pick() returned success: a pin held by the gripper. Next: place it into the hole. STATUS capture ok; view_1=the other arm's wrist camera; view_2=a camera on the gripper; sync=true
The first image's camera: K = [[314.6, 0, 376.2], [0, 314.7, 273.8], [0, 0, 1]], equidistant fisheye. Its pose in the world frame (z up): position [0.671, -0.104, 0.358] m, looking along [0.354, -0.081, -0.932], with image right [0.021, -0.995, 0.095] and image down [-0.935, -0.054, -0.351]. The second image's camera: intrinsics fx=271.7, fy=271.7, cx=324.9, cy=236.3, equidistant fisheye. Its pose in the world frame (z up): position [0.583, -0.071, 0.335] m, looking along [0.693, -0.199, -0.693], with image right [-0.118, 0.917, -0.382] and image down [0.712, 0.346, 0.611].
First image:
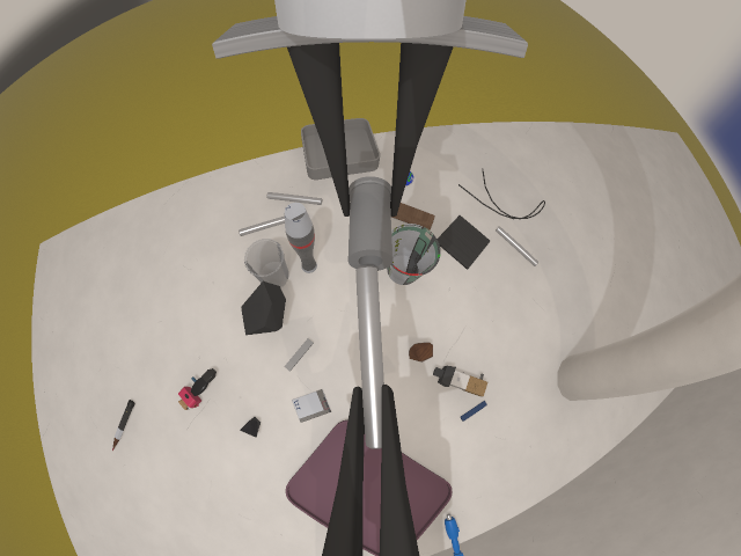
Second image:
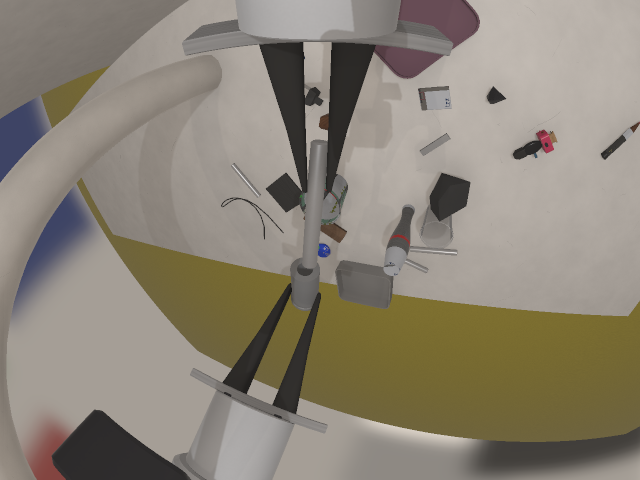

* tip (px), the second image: (309, 264)
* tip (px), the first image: (366, 267)

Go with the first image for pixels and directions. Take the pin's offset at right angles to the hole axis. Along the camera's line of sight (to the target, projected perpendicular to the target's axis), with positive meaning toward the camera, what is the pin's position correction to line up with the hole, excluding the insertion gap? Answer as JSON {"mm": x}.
{"mm": 3}
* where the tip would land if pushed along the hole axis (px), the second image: (309, 266)
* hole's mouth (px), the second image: (305, 269)
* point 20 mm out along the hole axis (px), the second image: (304, 250)
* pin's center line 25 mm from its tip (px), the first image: (369, 322)

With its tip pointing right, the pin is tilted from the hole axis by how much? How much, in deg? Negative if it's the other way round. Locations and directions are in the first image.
-3

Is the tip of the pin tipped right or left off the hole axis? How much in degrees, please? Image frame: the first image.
left, 3°

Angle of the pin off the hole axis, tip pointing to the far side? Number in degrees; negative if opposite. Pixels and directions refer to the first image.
-16

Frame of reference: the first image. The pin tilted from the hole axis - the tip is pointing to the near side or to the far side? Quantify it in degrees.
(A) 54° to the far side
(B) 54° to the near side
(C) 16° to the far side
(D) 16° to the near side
D
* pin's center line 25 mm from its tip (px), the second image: (311, 233)
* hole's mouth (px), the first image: (370, 261)

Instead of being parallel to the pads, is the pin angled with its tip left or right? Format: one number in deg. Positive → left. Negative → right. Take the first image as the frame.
-5
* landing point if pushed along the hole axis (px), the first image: (366, 264)
